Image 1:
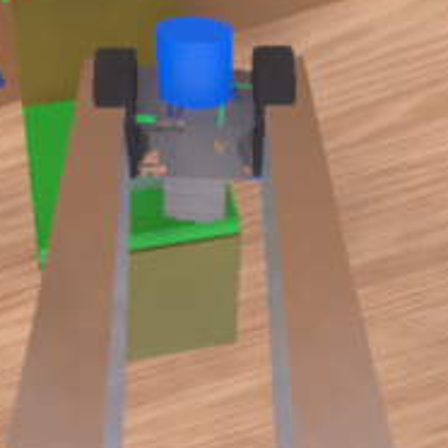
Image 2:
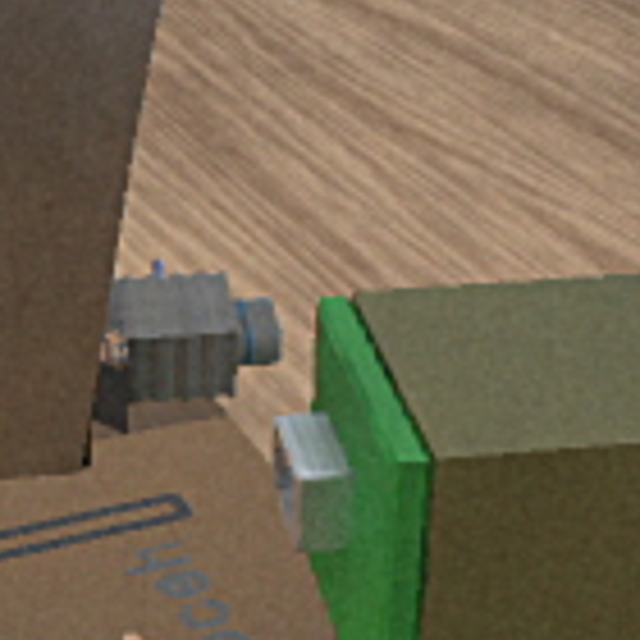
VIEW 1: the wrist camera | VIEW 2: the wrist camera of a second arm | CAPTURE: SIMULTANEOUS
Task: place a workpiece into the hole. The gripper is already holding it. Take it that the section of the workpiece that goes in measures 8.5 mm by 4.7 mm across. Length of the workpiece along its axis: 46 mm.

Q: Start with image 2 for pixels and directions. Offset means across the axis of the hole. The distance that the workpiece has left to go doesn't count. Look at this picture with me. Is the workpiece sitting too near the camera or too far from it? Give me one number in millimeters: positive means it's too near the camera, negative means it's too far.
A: +2.7 mm
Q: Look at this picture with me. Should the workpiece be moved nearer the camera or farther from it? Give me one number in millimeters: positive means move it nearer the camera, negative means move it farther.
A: -2.7 mm
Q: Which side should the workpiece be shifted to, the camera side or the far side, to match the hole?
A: The far side, 2.7 mm.
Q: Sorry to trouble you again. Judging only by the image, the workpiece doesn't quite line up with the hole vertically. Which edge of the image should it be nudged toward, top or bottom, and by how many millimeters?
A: Bottom, 17.5 mm
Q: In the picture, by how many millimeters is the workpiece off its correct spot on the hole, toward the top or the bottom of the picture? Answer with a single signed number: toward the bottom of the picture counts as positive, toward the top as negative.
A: -17.5 mm
